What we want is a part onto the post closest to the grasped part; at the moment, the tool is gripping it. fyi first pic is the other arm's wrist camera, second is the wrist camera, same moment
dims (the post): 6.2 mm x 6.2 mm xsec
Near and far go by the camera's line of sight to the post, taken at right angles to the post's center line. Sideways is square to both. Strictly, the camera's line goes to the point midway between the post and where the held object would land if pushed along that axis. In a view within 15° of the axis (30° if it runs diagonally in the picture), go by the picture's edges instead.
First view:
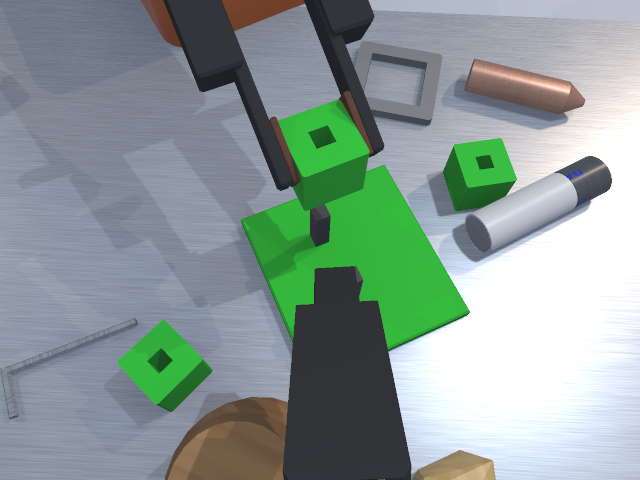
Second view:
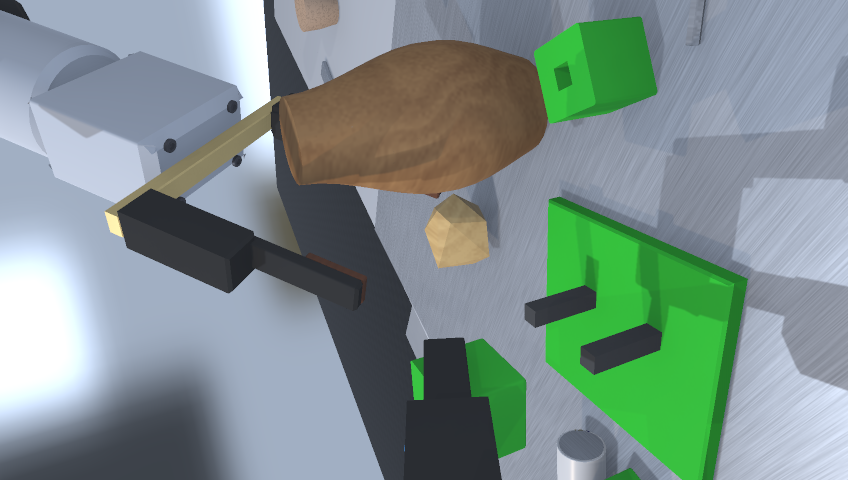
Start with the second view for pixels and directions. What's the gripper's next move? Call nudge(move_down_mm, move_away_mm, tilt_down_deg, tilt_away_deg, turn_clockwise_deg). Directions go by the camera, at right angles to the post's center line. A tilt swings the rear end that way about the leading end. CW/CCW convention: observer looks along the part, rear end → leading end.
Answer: nudge(0.0, 0.0, 0, 0, 0)
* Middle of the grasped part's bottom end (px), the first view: (321, 174)
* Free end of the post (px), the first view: (320, 212)
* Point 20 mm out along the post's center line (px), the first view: (321, 186)
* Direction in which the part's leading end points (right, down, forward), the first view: [-0.01, 0.41, 0.91]
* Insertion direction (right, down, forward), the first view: [-0.01, 0.41, 0.91]
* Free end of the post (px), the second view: (587, 360)
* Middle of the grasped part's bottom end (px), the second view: (503, 391)
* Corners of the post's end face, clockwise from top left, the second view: (580, 346), (594, 357), (593, 375), (579, 363)
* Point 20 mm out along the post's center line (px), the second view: (528, 382)
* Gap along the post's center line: 28 mm
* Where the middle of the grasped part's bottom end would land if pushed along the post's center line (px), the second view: (587, 360)
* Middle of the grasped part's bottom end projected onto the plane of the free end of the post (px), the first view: (320, 212)
